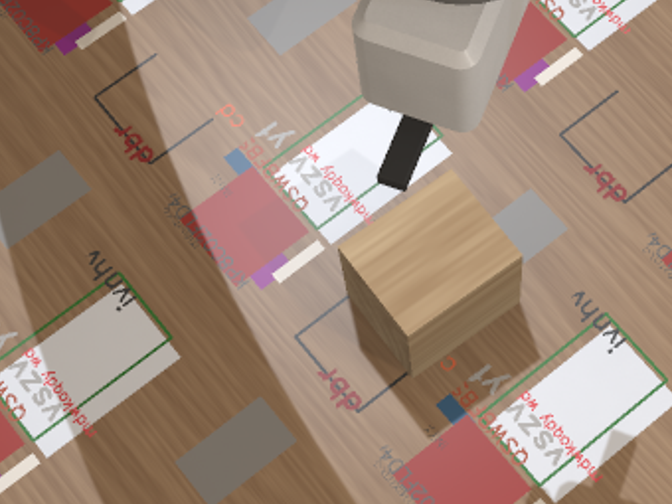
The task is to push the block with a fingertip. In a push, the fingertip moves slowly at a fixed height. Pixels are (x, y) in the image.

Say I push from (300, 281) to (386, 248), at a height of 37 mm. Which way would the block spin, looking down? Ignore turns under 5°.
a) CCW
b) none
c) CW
c
